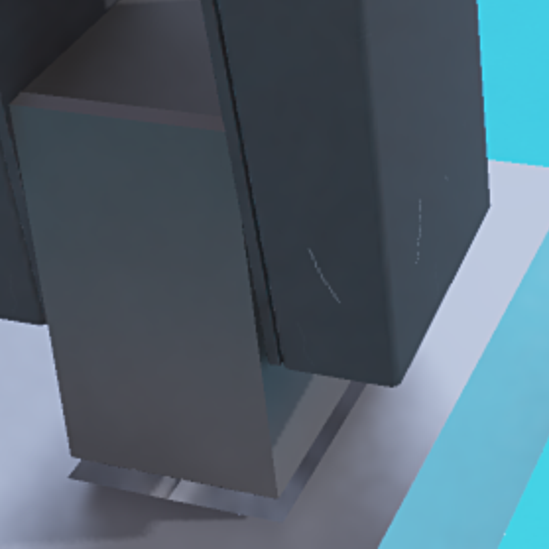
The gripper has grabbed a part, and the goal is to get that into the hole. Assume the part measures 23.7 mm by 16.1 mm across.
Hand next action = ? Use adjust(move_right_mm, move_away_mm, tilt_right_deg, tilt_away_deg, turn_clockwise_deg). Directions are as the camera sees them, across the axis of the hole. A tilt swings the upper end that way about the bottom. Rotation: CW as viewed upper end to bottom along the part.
adjust(0.0, 0.0, 0, 0, 0)
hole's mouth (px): (246, 392)
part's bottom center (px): (245, 380)
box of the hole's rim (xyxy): [67, 283, 409, 523]
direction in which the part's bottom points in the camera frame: [0.09, 0.93, 0.34]
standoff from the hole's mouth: 1.0 mm
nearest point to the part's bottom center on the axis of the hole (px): (245, 380)
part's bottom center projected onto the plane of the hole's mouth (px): (247, 392)
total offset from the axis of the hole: 0.1 mm
